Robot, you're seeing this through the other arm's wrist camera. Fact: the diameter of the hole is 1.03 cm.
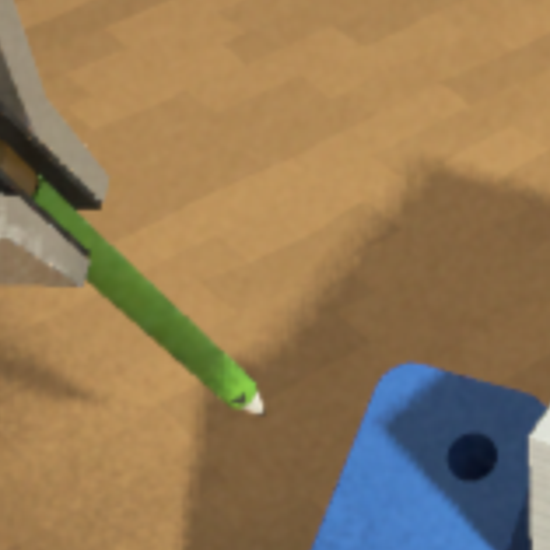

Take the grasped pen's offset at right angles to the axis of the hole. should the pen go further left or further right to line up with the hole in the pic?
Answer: further right
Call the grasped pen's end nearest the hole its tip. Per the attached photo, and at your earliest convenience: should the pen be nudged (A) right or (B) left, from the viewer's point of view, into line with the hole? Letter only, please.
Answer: A
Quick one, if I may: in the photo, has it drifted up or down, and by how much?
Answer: Up, 10.1 mm
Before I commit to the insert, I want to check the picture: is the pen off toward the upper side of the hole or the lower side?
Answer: It's off toward the upper side in the picture.
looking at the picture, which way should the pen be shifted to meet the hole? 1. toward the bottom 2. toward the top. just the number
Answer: 1
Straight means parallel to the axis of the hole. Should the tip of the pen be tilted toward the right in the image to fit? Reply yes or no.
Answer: no
